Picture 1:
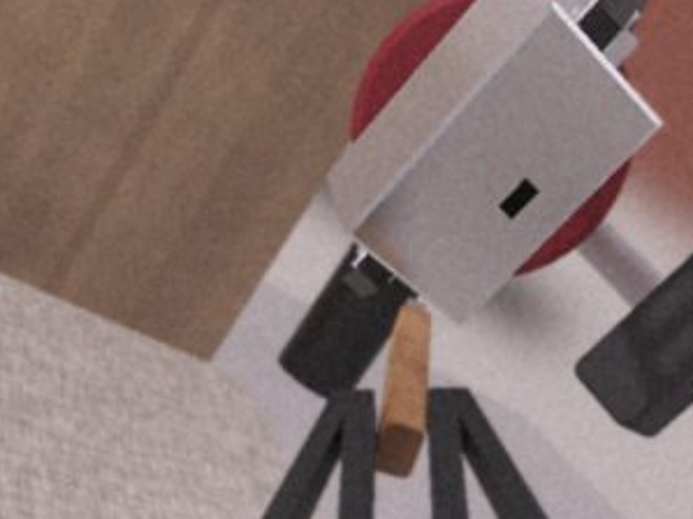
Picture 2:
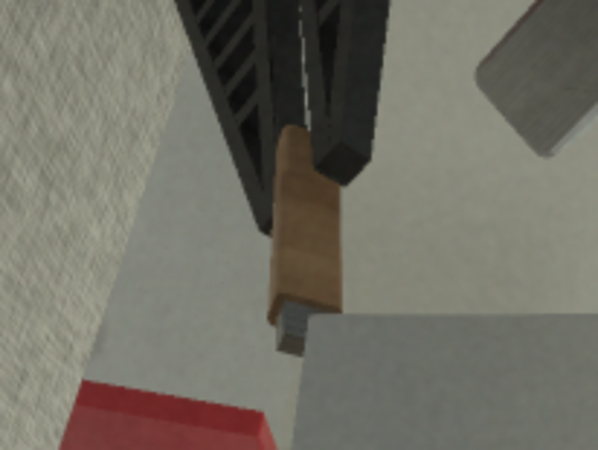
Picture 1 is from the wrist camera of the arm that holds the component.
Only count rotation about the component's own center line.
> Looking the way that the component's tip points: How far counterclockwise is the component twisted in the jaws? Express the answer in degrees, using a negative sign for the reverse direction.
-18
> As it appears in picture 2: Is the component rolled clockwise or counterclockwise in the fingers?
counterclockwise
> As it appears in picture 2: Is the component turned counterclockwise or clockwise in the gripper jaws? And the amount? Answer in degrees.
18 deg counterclockwise
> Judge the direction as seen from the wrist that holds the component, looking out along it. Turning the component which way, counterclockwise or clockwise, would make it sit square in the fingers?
counterclockwise
